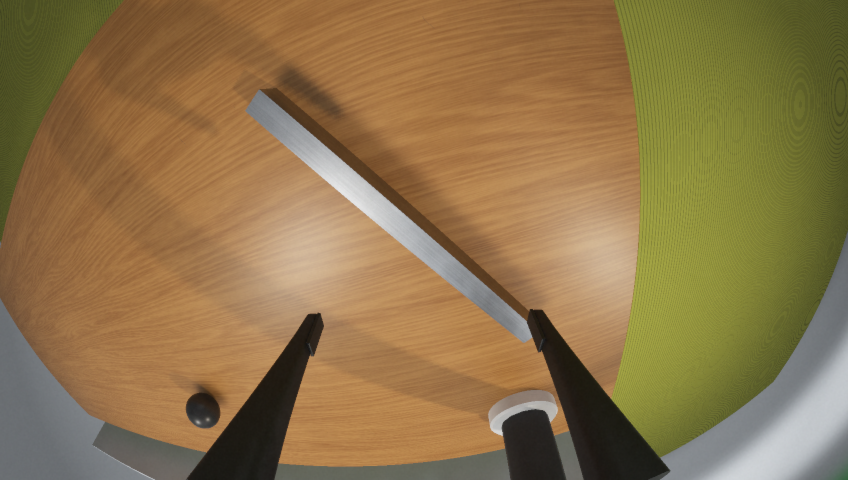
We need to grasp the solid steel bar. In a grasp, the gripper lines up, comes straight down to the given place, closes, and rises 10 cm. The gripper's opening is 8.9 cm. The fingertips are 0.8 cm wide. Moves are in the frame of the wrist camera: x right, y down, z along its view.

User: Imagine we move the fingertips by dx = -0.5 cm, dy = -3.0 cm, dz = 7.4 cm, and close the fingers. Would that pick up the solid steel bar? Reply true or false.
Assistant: false

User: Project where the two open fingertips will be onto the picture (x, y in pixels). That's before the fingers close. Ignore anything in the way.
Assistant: (350, 246) and (485, 244)

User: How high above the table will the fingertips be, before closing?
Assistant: 3.1 cm

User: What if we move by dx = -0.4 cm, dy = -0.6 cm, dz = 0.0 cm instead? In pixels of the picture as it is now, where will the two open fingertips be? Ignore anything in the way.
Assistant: (312, 304) and (519, 301)

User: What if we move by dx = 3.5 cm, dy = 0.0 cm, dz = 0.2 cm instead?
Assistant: (403, 320) and (594, 309)
